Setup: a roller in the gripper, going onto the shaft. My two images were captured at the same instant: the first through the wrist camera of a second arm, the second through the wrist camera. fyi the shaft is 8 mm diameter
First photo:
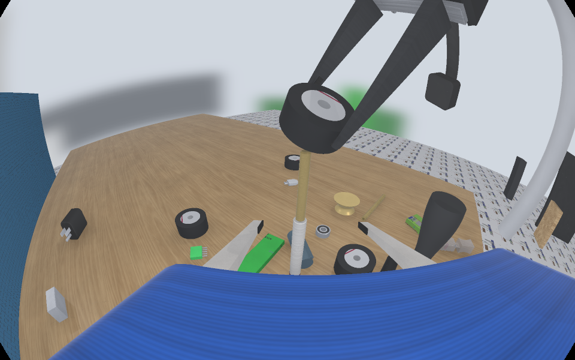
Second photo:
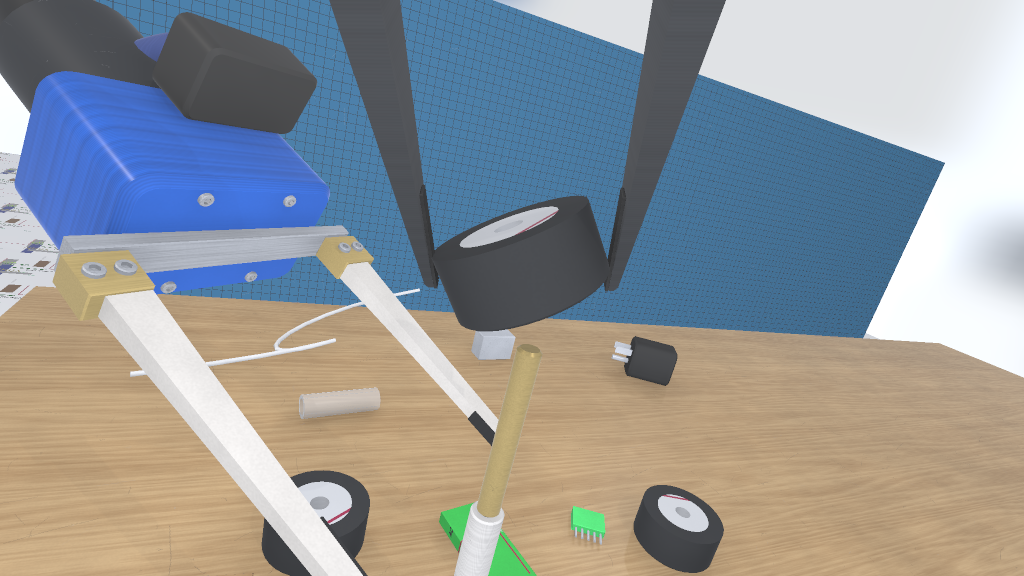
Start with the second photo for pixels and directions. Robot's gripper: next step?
Tilt the roller's back end 32° right and 6° away from the camera, pivoting on its bottom. Move the roller 3.2 mm right and 1.8 mm away from the camera. Then push it straight on.
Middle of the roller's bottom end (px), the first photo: (311, 127)
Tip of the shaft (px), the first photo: (305, 151)
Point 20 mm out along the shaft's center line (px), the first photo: (307, 123)
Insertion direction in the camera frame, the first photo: [-0.04, 0.89, 0.46]
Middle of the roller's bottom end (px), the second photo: (533, 293)
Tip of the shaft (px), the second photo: (530, 348)
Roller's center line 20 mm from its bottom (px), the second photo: (509, 228)
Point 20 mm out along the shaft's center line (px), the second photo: (546, 286)
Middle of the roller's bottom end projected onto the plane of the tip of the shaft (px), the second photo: (519, 347)
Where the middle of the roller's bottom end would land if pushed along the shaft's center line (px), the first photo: (309, 152)
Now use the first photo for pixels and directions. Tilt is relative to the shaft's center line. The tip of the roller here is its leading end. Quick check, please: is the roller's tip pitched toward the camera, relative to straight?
No
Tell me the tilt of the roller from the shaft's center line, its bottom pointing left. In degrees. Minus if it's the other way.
18
